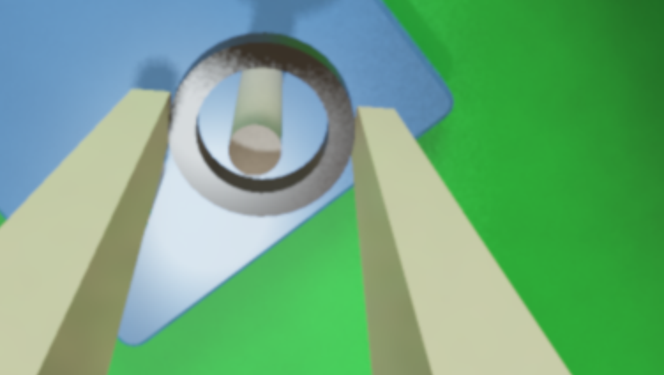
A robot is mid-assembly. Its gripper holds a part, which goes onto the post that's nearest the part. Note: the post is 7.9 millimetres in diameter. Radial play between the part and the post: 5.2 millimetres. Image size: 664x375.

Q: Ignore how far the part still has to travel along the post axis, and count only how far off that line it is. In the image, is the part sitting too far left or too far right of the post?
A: Right
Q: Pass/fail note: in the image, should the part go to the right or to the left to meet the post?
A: To the left
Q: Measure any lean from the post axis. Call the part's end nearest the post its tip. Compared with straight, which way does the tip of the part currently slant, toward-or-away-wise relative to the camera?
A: Toward the camera
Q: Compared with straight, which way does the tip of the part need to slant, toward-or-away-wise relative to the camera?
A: Away from the camera
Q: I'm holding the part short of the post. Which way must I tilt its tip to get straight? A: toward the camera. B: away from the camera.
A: B
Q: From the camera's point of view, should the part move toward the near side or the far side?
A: Toward the far side.
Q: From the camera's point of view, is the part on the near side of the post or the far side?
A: The near side.
